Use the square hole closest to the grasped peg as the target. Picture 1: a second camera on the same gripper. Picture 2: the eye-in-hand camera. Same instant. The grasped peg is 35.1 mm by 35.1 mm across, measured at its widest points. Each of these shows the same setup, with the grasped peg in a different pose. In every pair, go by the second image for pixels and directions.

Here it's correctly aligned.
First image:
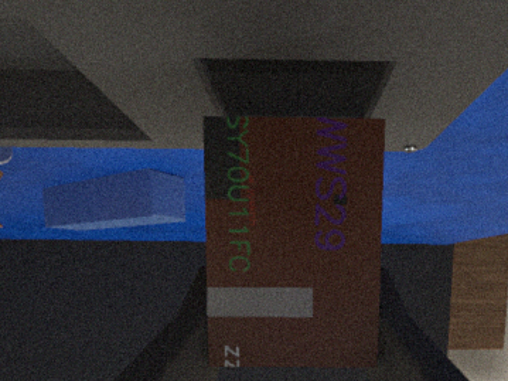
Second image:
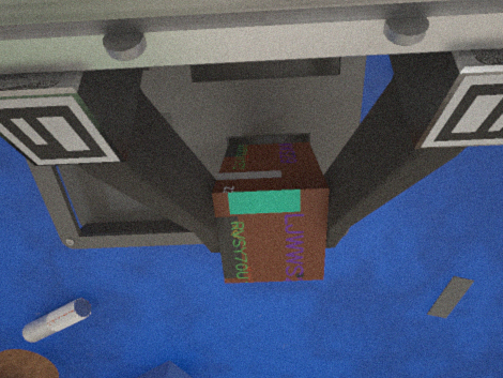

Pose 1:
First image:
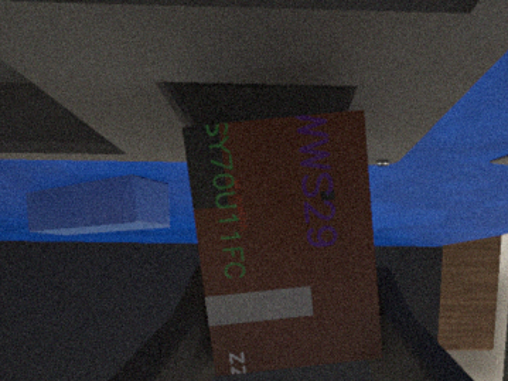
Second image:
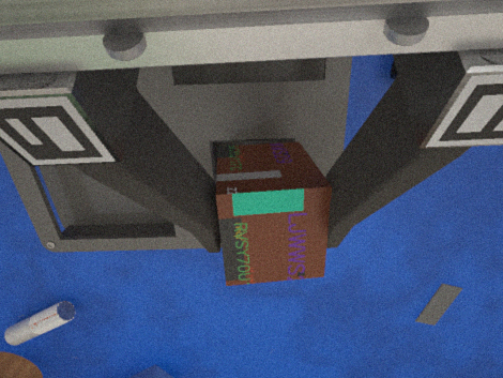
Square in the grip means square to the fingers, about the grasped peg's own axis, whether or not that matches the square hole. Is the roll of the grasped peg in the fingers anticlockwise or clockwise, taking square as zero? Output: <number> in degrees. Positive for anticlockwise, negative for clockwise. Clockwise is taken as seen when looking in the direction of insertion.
-1
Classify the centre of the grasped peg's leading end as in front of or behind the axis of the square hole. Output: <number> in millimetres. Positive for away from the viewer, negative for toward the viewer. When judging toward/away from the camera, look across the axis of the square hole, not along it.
-1.3

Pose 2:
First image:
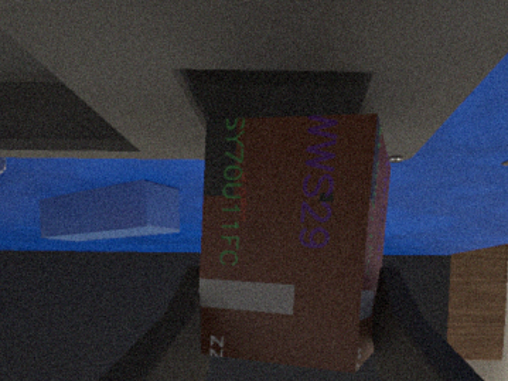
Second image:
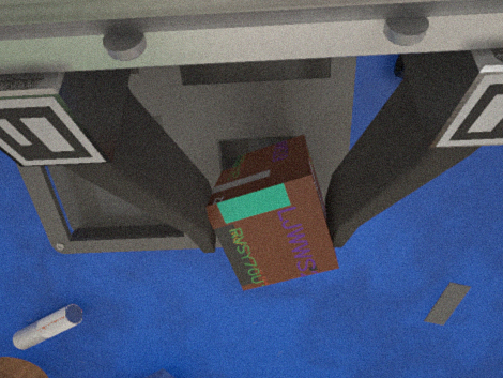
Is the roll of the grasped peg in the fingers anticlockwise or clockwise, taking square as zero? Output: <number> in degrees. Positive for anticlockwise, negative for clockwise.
17

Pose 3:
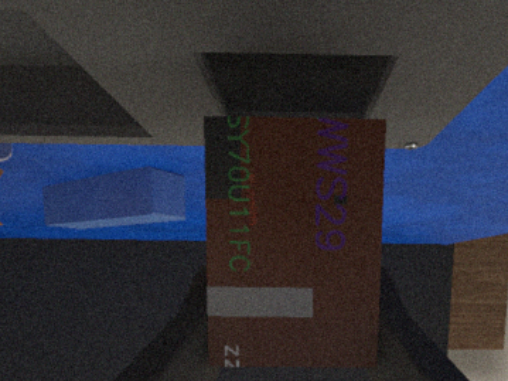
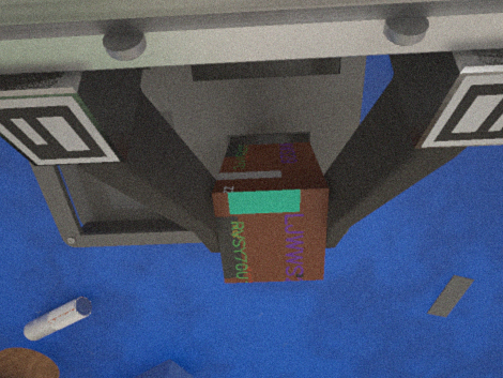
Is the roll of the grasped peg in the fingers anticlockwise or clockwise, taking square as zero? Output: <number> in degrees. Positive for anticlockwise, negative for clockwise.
0
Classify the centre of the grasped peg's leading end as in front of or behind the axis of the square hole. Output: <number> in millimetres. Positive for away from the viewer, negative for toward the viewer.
0.3
